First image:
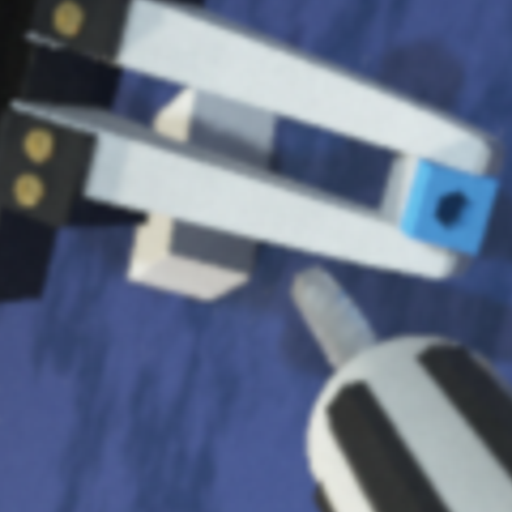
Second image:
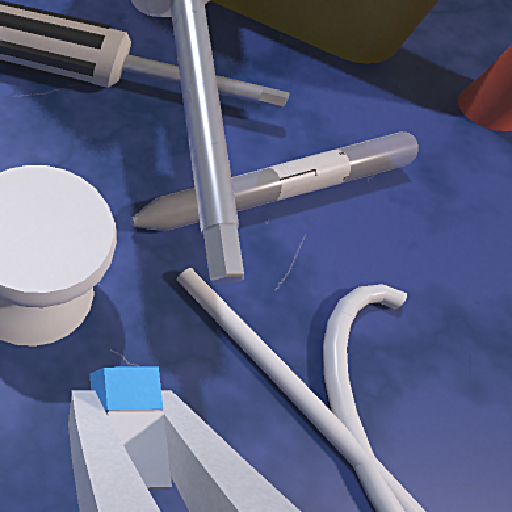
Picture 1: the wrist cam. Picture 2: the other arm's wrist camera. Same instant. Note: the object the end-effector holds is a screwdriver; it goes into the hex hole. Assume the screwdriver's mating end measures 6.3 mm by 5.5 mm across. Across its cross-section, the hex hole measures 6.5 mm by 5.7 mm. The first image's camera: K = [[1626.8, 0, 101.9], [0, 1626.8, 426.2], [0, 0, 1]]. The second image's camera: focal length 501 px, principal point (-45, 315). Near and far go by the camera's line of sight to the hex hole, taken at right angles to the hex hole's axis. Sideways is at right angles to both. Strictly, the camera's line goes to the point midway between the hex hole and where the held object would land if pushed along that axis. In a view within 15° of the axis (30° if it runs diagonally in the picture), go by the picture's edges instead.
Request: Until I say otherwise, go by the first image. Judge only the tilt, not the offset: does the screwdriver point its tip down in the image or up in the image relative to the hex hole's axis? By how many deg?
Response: 0°
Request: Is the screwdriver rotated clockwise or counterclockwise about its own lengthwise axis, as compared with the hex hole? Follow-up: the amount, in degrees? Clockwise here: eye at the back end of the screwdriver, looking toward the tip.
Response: 0°
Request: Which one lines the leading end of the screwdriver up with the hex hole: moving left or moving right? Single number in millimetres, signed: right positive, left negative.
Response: 23.1
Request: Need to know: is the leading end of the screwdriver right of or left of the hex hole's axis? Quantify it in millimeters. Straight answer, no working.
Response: left, 23.1 mm
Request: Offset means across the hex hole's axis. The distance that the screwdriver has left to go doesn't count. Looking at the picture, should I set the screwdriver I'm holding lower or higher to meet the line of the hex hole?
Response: higher
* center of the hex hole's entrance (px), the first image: (454, 210)
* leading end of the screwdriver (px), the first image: (312, 287)
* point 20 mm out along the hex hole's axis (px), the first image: (488, 236)
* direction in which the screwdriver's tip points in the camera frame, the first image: [-0.03, -0.31, 0.95]
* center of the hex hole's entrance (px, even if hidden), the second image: (122, 370)
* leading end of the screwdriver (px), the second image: (227, 280)
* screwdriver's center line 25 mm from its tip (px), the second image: (209, 157)
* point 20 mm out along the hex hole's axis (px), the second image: (114, 281)
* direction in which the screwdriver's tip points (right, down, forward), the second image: [0.01, 0.97, -0.24]
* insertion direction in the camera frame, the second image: [0.02, 0.97, -0.24]
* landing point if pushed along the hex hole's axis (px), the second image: (238, 354)
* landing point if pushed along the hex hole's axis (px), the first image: (298, 267)
